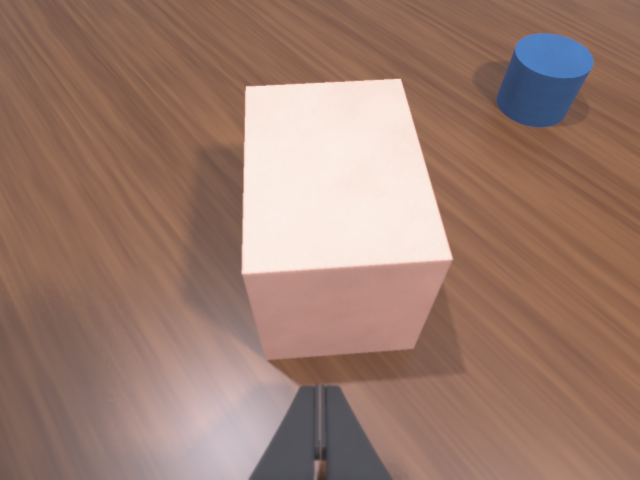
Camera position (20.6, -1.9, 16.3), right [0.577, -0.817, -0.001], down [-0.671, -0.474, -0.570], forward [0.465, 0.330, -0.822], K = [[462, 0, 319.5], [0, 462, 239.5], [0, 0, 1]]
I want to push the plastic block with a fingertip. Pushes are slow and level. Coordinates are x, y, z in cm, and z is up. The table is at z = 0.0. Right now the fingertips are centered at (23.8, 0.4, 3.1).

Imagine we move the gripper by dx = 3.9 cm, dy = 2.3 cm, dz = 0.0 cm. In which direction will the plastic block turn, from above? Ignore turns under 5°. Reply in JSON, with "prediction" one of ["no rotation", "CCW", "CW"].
{"prediction": "no rotation"}
